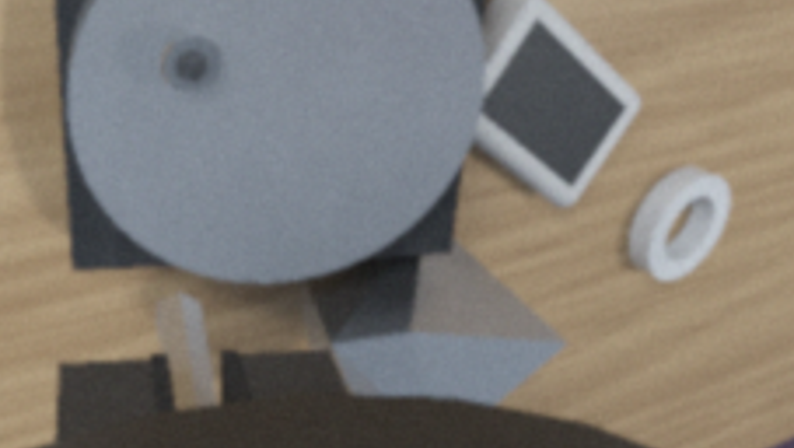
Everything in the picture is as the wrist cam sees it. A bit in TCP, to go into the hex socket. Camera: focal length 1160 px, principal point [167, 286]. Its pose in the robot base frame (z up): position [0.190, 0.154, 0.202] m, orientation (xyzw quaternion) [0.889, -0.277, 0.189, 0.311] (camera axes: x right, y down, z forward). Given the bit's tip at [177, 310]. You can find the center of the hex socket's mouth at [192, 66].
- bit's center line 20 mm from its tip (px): [191, 404]

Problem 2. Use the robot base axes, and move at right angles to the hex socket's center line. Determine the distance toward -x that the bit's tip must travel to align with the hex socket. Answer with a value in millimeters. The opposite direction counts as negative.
-9.4
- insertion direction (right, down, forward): [-0.07, -0.53, 0.85]

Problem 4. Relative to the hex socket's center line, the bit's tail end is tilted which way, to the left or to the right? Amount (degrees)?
0°
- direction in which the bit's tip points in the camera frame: [-0.07, -0.53, 0.85]

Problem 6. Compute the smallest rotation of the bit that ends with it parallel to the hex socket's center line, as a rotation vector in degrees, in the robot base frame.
[0, 0, 0]
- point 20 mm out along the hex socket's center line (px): [202, 110]

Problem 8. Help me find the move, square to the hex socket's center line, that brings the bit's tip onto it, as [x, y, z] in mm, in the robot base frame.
[9.4, 3.6, 3.5]

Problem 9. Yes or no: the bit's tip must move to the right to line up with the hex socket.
yes

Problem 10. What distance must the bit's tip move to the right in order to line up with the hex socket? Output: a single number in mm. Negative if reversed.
8.9
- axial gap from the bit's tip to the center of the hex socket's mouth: 68.0 mm

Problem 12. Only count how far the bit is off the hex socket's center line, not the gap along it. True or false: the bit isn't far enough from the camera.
False

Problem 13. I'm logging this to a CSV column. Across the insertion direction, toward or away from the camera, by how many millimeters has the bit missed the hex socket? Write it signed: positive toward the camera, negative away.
-5.9

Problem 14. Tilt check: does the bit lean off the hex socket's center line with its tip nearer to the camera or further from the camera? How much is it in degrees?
0°
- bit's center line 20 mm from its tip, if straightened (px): [191, 404]
